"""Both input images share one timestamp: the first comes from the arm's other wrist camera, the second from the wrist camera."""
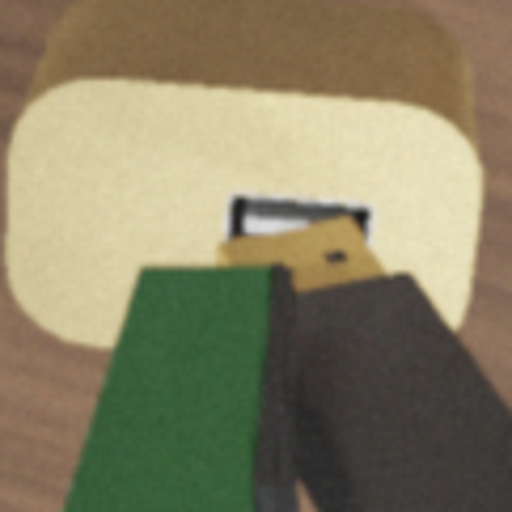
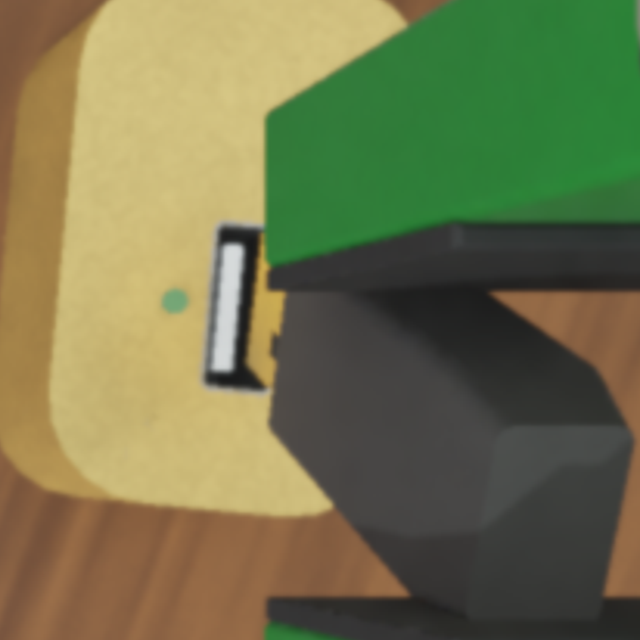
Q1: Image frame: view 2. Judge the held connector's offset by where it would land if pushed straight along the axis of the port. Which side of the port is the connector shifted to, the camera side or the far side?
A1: The far side, 1 mm.
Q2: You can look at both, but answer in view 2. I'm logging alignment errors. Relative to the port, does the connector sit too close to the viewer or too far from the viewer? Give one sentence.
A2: It sits too far from the viewer.
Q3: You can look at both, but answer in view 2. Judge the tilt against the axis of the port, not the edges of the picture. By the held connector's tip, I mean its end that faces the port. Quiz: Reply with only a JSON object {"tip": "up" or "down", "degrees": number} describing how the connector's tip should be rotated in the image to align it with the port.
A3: {"tip": "down", "degrees": 20.0}
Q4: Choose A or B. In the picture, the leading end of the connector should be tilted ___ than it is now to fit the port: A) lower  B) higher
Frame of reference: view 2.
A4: A
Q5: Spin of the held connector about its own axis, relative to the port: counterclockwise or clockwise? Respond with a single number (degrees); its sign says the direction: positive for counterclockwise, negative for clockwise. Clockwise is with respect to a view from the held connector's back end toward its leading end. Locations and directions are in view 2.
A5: 5.4
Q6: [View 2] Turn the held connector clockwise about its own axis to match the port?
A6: Yes
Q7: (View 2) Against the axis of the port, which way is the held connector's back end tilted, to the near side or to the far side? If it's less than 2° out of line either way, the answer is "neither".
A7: Near side
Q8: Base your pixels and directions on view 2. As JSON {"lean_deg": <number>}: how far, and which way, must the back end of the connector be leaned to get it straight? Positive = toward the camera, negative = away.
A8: {"lean_deg": -6.7}
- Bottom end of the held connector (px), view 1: (284, 250)
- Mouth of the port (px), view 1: (299, 224)
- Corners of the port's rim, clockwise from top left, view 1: (230, 194), (372, 205), (367, 255), (226, 243)
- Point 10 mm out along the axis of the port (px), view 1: (294, 285)
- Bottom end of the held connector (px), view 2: (286, 288)
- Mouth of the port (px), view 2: (243, 308)
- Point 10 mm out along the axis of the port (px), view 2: (291, 298)
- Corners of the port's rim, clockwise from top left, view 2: (218, 223), (283, 229), (267, 392), (202, 386)
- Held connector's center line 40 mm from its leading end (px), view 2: (514, 496)
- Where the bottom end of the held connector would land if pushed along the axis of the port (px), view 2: (256, 294)
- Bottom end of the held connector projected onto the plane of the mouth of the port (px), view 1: (287, 214)
